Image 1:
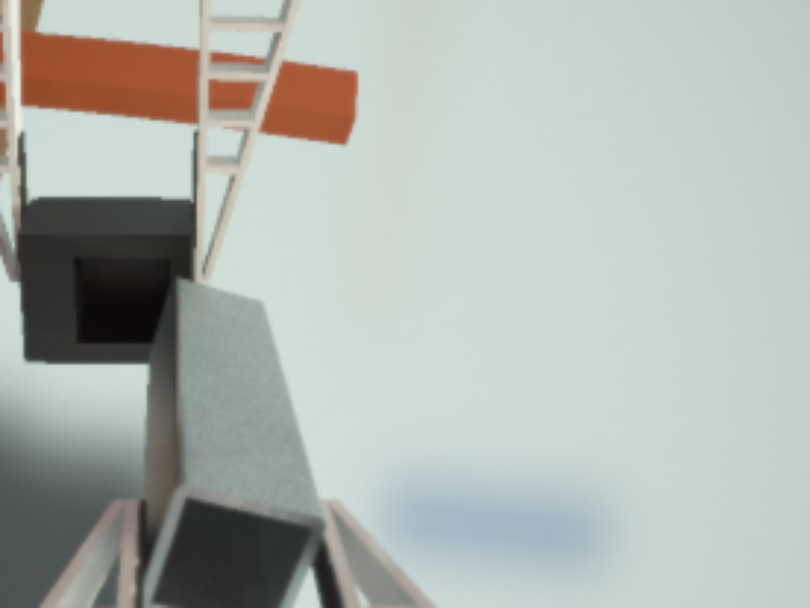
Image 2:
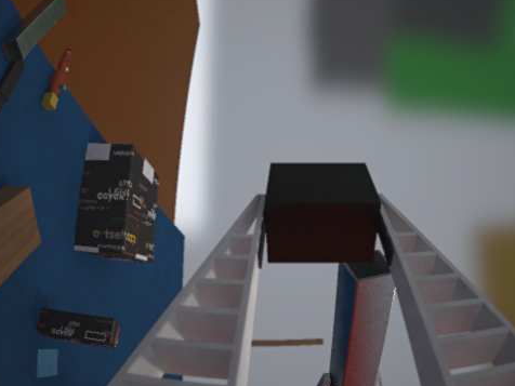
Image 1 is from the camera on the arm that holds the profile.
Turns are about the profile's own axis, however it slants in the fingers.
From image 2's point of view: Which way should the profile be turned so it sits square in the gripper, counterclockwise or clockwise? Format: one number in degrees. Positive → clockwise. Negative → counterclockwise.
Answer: 16

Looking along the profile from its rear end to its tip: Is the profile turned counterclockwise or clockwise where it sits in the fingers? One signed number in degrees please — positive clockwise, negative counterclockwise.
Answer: 16
